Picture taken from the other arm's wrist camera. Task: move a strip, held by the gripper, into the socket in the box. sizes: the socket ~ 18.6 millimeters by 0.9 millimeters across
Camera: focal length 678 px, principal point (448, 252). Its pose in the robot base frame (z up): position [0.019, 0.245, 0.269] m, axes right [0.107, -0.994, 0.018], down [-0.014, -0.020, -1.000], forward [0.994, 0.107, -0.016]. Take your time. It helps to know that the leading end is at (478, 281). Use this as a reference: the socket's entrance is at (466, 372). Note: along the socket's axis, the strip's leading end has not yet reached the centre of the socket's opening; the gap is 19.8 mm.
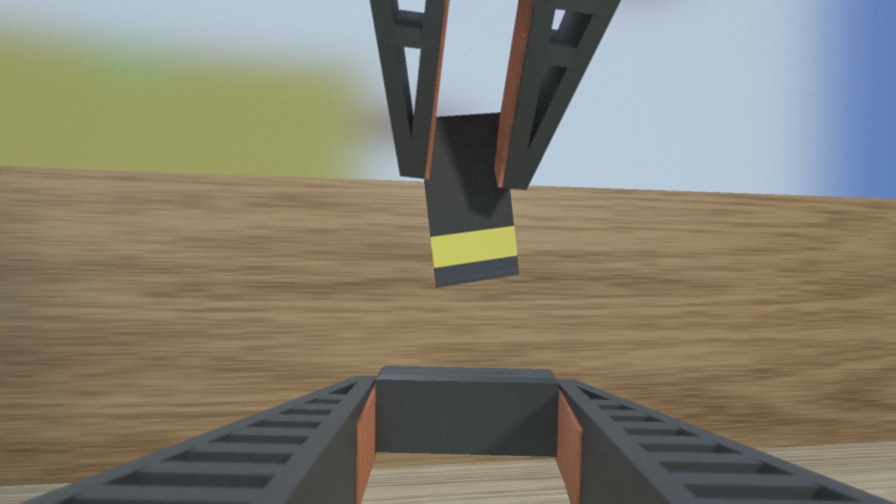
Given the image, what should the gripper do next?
Swing the strip's tail end 7 degrees right and 2 degrees to the far side, pivoting on its leading end. Roll it 22 degrees clockwise, as seen from its tail end. Move the strip 2.0 mm left and 5.3 mm to the far side. Then guide it straight in.
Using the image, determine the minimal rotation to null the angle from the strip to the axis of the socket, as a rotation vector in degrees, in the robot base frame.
[7, 3, 0]
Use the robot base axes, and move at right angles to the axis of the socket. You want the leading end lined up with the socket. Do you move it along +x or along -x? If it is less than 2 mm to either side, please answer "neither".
+x
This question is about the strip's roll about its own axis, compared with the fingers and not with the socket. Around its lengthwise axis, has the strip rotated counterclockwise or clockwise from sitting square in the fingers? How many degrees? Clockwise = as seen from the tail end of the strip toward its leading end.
17 degrees counterclockwise
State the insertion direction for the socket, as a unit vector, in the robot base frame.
[0.03, 0.00, -1.00]
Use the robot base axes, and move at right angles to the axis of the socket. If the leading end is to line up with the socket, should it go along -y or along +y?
+y
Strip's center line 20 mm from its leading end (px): (467, 181)
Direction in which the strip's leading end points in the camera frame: [0.11, 0.99, 0.08]
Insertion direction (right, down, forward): [-0.02, 1.00, 0.05]
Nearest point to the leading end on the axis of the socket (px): (468, 278)
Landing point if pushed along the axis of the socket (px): (476, 378)
